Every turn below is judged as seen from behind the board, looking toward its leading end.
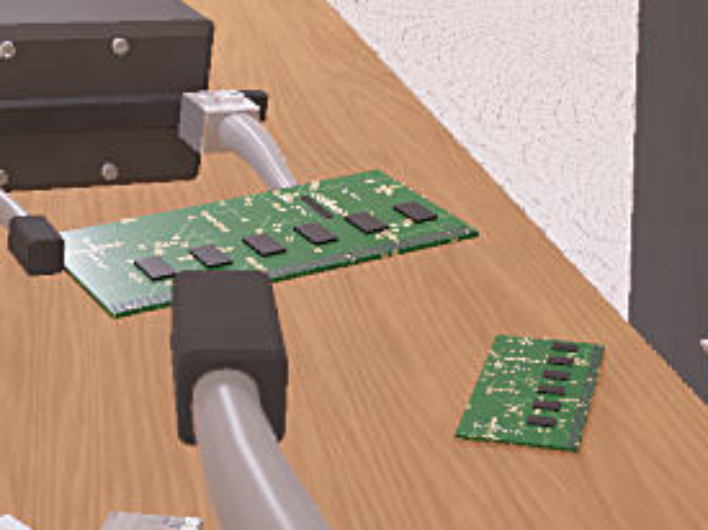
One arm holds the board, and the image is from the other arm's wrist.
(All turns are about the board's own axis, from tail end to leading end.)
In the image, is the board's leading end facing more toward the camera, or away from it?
toward
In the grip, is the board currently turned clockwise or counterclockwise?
clockwise
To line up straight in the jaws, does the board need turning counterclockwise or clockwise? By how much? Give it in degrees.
6 degrees counterclockwise
